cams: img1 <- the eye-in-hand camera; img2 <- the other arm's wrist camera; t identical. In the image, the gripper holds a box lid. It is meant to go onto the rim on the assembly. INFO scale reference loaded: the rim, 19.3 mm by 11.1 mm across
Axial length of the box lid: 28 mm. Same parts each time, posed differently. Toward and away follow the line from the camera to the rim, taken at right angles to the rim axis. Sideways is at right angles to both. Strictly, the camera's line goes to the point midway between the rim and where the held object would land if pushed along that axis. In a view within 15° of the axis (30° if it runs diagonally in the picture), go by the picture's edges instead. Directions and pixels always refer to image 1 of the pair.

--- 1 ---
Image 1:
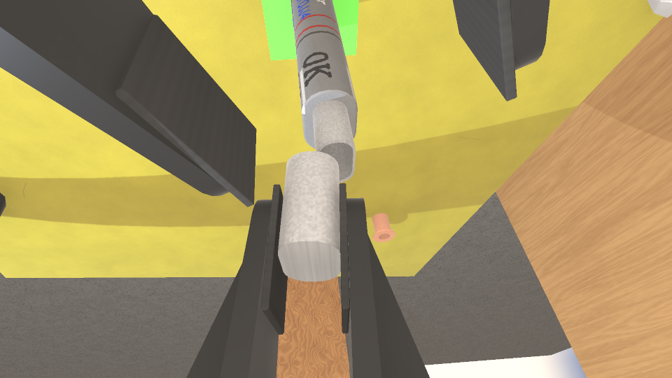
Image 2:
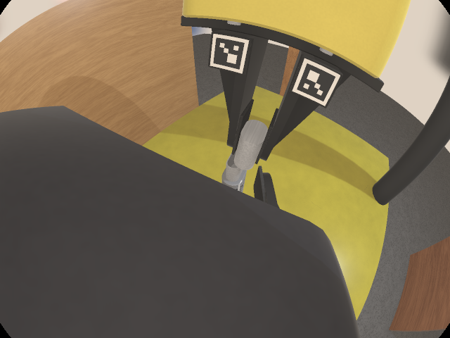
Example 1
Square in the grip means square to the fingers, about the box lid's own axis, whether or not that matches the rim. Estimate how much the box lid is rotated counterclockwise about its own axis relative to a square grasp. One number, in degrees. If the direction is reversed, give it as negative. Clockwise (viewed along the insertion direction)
0
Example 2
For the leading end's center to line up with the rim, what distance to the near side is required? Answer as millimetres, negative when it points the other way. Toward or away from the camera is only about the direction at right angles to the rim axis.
+2
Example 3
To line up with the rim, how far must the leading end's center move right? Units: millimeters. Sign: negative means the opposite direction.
+7
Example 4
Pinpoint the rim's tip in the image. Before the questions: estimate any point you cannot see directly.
(336, 163)
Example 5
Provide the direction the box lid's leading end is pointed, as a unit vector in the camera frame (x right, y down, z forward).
[-0.01, -0.80, 0.60]

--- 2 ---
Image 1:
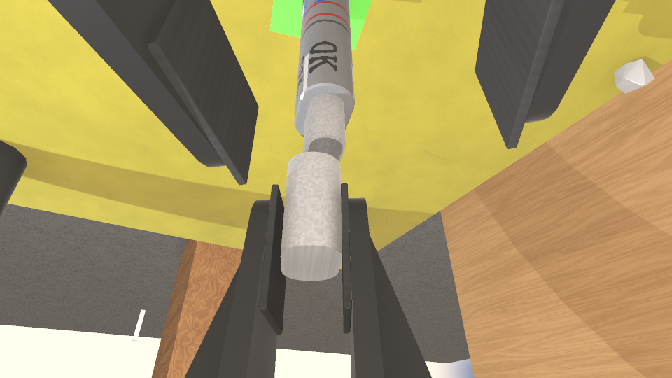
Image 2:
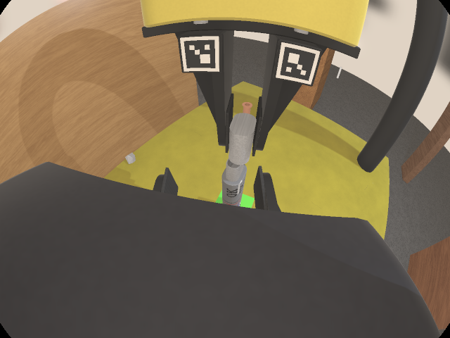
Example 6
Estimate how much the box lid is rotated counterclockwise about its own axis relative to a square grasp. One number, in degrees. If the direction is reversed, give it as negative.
-7
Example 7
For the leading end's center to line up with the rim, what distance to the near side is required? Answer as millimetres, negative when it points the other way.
+2
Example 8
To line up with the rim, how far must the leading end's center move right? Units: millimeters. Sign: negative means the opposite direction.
+3
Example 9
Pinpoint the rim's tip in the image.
(323, 156)
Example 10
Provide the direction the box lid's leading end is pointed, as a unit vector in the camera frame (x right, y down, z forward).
[-0.01, -0.83, 0.56]

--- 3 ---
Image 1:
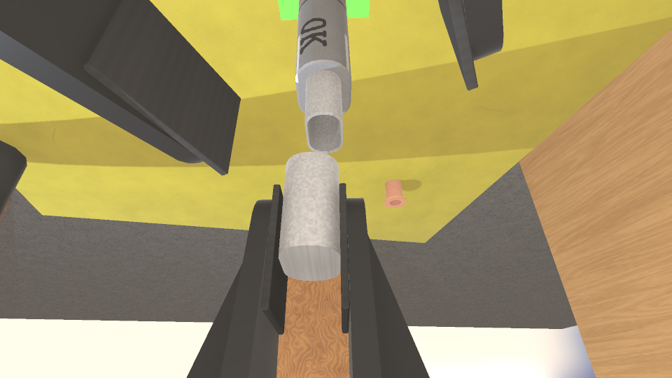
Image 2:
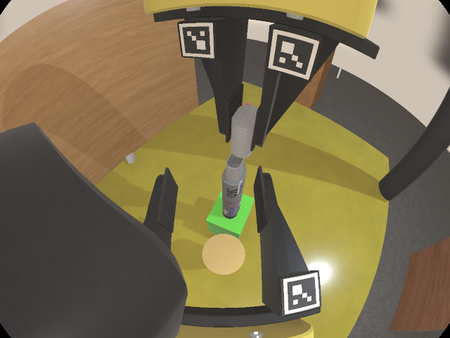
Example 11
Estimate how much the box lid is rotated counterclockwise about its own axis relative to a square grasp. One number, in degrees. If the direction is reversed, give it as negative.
0
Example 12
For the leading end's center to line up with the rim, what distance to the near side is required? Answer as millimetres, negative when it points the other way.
+5
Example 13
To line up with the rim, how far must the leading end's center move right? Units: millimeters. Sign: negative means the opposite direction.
+3
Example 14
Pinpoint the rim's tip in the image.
(324, 134)
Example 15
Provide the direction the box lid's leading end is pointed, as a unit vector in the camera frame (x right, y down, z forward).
[-0.01, -0.83, 0.56]

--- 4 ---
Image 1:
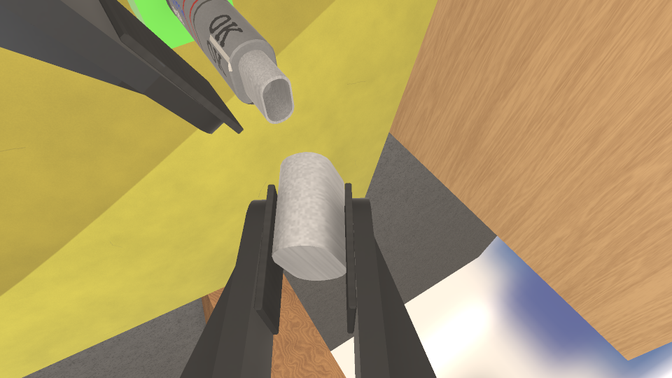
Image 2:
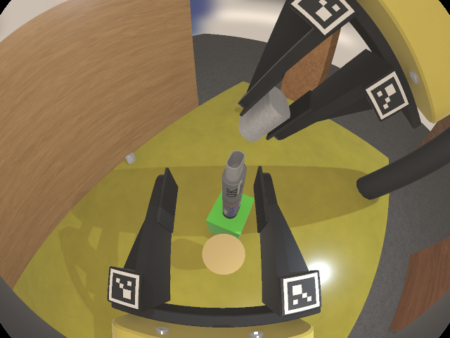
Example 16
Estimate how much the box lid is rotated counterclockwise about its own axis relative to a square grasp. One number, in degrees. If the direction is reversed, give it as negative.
+21
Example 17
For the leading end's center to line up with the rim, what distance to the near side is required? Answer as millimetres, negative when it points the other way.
+1
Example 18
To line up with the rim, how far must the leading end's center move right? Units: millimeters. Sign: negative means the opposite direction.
+6
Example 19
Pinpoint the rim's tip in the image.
(278, 101)
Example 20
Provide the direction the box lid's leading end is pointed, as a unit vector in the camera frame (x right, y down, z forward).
[-0.01, -0.83, 0.56]

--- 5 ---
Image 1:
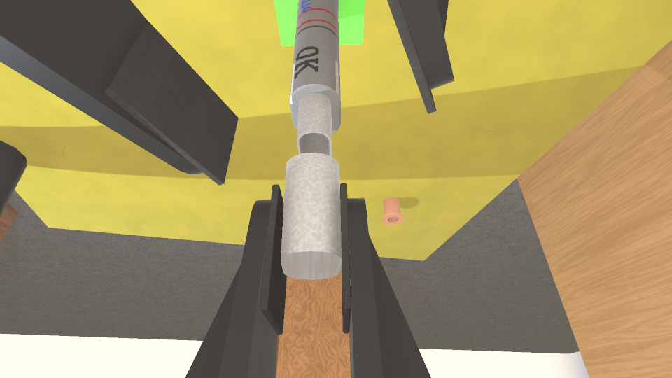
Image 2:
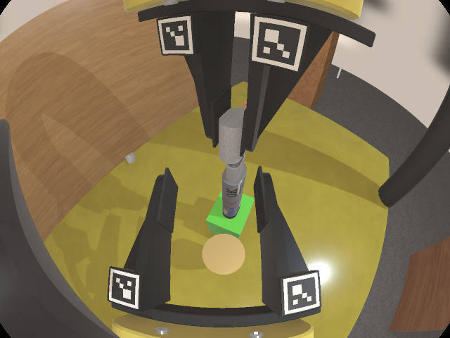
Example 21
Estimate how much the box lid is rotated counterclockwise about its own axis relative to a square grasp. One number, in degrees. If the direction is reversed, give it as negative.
-4
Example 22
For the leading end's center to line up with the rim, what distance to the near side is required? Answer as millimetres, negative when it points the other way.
-7
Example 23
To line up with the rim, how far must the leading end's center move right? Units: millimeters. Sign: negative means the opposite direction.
0
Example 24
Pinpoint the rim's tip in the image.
(314, 150)
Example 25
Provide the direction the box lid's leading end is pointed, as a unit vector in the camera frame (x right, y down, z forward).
[-0.02, -0.87, 0.49]
